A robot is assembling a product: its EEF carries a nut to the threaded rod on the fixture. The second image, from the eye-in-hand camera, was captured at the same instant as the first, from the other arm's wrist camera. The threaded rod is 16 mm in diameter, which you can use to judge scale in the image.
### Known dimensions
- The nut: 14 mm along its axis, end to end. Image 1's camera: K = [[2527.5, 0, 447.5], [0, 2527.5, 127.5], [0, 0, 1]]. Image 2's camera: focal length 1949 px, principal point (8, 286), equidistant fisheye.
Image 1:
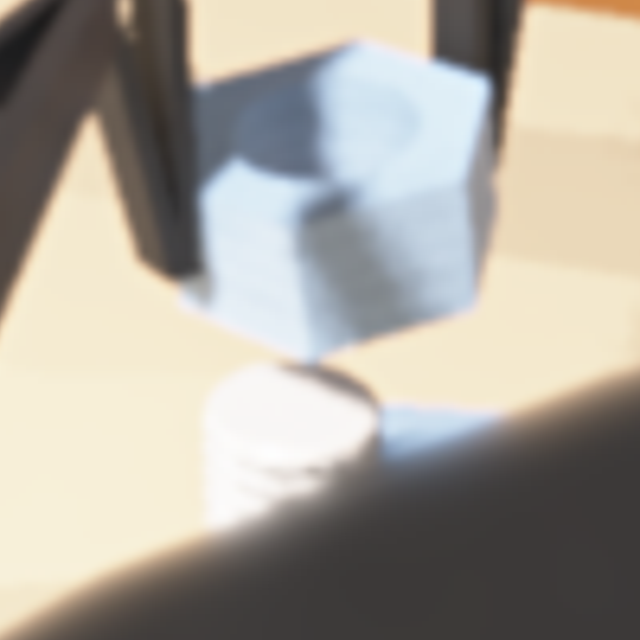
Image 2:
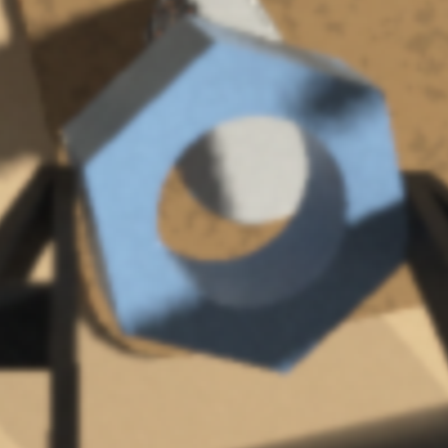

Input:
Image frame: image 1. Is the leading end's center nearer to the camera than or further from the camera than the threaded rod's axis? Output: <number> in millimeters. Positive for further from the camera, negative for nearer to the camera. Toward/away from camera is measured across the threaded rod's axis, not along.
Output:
2
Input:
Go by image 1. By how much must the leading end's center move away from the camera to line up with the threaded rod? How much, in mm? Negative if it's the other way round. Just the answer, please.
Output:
-2
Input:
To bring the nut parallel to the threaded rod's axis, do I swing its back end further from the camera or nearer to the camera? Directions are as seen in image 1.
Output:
Further
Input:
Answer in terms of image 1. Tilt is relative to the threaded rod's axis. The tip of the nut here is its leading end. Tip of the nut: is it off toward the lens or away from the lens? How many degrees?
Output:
Away from the lens, 5°
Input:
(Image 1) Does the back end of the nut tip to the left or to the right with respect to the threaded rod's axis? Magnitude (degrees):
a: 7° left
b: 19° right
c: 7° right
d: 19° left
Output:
a
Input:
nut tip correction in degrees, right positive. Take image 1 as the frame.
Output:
-7
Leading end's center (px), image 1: (343, 260)
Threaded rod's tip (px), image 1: (294, 404)
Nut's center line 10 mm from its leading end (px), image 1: (330, 164)
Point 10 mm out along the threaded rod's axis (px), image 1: (293, 307)
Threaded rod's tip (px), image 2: (253, 148)
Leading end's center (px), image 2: (218, 172)
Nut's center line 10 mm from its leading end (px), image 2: (243, 201)
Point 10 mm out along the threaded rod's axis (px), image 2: (263, 174)
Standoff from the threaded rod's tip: 14 mm
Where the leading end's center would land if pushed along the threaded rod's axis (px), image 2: (207, 136)
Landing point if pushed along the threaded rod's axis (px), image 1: (342, 393)
